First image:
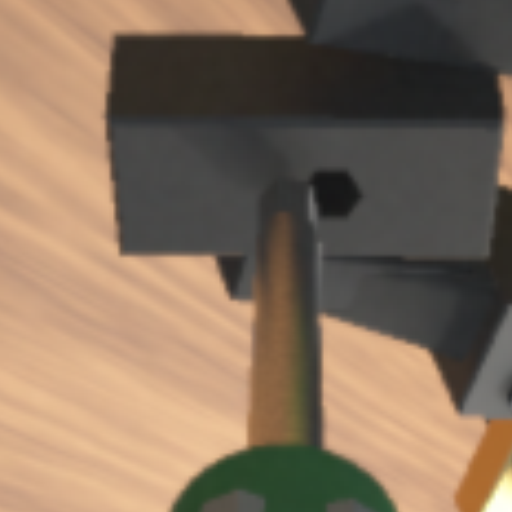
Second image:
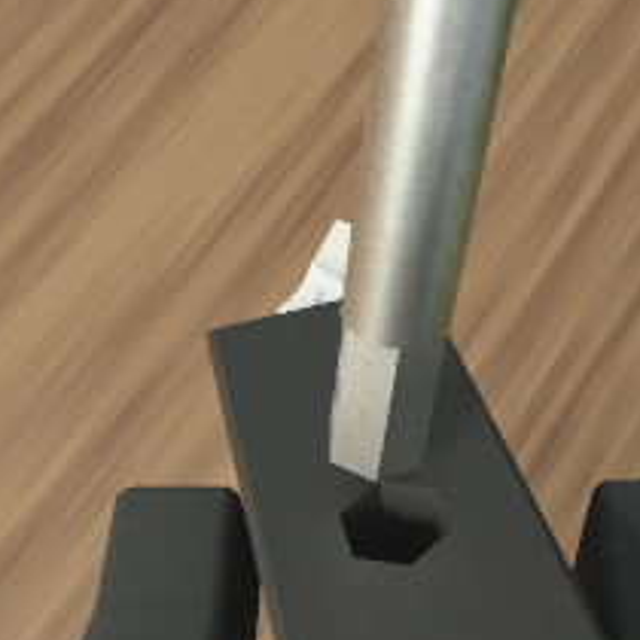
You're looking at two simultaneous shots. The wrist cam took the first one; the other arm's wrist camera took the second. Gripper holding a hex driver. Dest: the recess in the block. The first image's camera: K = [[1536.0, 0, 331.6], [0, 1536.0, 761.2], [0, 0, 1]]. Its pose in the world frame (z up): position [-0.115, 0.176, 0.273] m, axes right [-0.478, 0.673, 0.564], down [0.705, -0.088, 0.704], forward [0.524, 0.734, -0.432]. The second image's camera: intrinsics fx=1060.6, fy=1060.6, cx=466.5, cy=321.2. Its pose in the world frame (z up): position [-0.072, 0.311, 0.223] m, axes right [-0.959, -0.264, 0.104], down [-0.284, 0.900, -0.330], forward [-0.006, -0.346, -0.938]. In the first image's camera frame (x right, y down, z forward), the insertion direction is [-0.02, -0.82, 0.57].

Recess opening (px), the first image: (331, 195)
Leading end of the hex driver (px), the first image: (288, 203)
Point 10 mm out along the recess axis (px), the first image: (333, 254)
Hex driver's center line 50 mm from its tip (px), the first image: (285, 445)
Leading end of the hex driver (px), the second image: (373, 451)
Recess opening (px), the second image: (394, 521)
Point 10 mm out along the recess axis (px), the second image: (378, 396)
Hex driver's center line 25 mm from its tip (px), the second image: (439, 60)
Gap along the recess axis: 0.15 cm
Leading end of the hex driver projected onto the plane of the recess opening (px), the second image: (376, 468)
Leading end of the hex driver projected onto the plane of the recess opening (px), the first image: (288, 194)
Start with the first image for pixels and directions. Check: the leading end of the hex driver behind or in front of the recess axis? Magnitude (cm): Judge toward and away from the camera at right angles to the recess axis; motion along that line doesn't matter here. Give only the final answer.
In front, 0.02 cm
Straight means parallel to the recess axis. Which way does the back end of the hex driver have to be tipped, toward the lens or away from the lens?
Away from the lens
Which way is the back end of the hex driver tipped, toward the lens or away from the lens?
Toward the lens
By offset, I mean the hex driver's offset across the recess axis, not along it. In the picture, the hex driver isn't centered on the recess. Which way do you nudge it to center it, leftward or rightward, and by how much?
Rightward, 4.6 mm
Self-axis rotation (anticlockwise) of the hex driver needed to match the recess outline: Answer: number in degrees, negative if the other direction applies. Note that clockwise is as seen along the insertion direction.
+13
